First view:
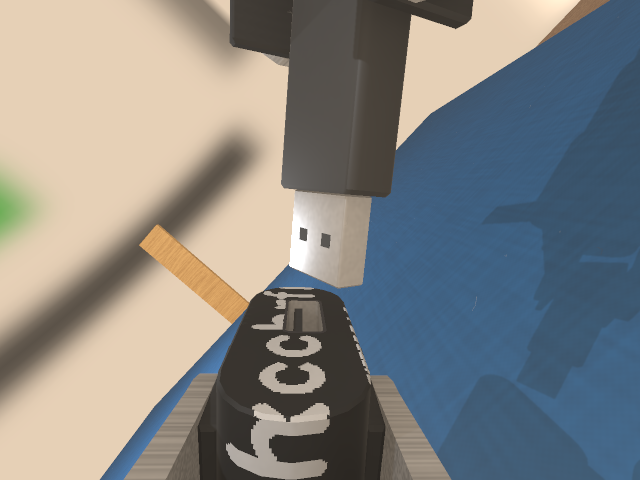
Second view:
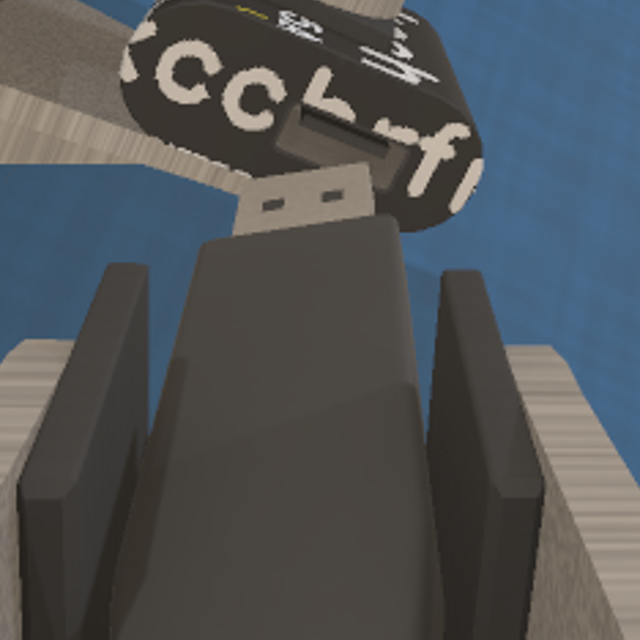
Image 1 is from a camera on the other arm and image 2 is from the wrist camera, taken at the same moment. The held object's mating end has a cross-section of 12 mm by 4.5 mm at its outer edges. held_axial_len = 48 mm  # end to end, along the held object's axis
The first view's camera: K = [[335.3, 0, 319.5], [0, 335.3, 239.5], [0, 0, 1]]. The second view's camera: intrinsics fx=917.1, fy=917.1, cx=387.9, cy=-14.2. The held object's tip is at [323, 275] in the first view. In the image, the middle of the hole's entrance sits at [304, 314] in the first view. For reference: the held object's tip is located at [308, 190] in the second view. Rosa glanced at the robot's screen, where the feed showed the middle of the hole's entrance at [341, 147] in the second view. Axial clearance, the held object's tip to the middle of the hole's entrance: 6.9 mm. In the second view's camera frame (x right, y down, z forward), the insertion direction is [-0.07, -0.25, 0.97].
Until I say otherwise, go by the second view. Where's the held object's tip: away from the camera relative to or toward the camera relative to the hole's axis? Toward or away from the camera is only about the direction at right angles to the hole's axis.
Away

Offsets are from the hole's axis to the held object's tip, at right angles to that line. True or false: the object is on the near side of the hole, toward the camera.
False

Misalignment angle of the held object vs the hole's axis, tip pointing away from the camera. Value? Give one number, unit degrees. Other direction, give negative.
-2

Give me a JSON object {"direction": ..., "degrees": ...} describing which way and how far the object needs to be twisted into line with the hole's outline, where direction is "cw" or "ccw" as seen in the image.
{"direction": "cw", "degrees": 34}

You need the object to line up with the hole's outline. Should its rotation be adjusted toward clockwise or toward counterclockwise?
It should be adjusted toward clockwise.

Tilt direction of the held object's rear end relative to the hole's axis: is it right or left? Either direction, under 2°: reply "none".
none

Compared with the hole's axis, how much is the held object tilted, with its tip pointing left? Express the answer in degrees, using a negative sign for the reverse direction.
-1

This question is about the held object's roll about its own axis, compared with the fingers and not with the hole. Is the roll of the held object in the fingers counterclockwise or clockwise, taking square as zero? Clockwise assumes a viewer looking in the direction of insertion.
Counterclockwise

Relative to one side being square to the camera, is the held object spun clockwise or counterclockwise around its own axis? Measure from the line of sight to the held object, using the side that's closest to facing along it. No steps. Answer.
Counterclockwise
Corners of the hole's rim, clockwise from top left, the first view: [288, 300], [318, 301], [323, 332], [285, 331]
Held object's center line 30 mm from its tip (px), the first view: [343, 54]
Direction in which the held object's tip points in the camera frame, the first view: [-0.08, 0.98, 0.15]
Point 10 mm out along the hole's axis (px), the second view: [343, 193]
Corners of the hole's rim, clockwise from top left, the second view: [295, 102], [407, 149], [386, 191], [274, 146]
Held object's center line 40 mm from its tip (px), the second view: [284, 561]
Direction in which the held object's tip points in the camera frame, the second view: [-0.05, -0.29, 0.96]
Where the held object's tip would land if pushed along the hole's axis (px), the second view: [309, 159]
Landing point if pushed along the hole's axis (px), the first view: [321, 320]

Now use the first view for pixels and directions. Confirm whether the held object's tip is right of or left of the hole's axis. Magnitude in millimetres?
Right, 2.6 mm
